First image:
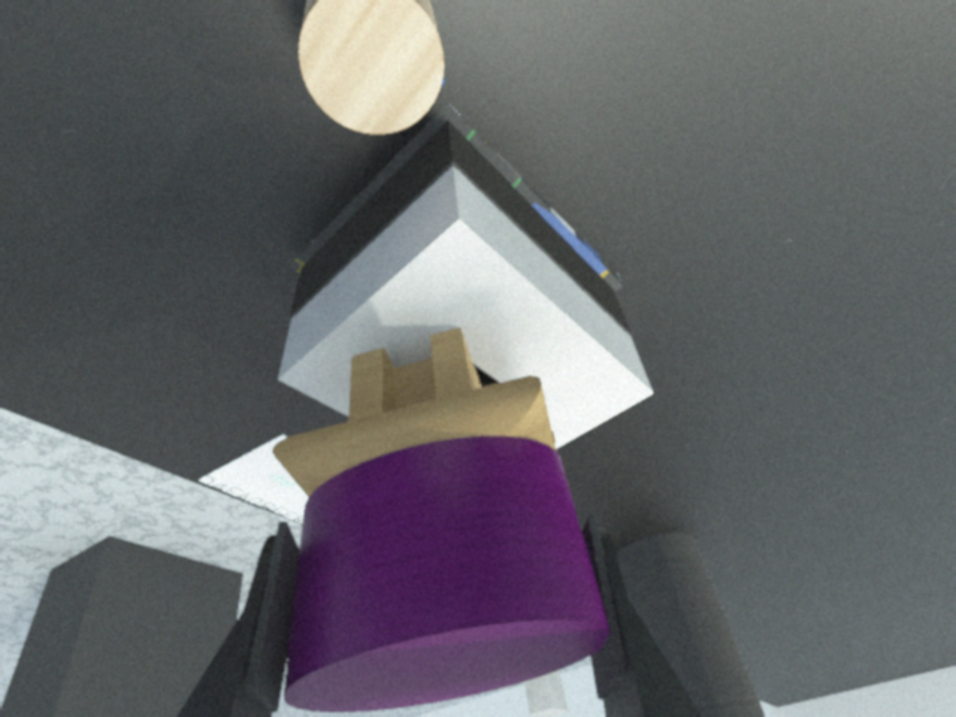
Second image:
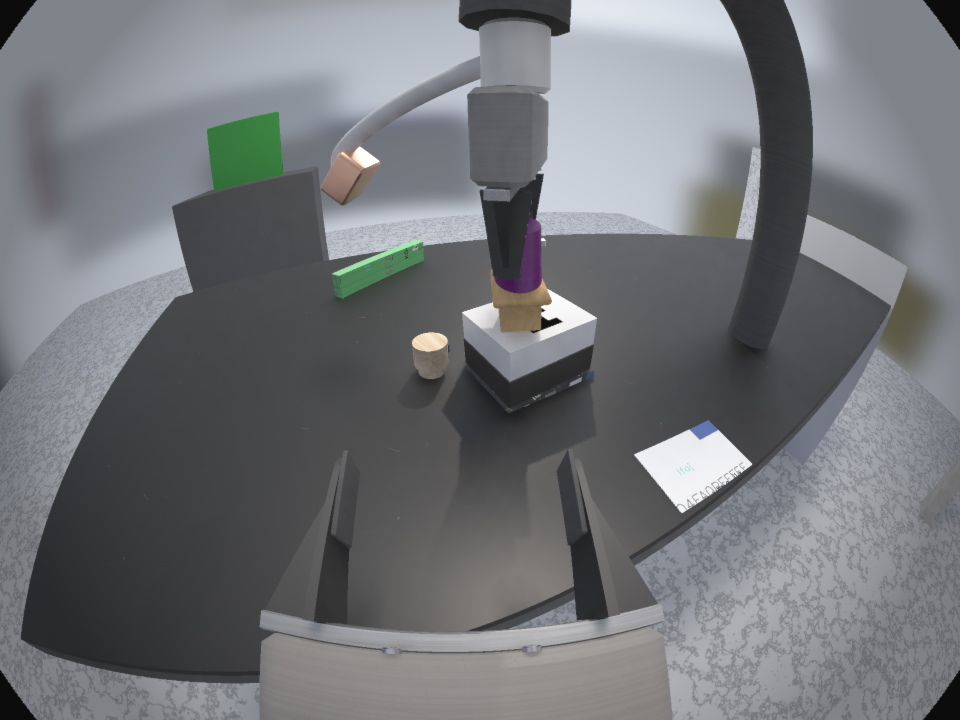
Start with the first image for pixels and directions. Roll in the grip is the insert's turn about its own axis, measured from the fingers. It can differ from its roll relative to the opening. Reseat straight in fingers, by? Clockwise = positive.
+15°
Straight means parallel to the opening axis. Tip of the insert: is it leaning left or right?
Left.
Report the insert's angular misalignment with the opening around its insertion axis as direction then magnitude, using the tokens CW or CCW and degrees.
CW 30
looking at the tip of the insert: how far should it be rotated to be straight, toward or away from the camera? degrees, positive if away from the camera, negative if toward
-2°
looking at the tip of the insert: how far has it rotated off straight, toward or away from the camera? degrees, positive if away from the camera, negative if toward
+2°
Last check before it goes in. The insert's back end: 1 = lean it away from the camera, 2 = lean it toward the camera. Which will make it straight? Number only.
1
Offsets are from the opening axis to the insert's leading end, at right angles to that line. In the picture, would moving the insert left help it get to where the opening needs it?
No
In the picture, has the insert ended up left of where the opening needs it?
Yes
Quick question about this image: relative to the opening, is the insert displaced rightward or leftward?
It's displaced leftward.
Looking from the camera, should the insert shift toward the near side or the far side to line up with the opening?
Far side
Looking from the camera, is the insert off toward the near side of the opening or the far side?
Near side
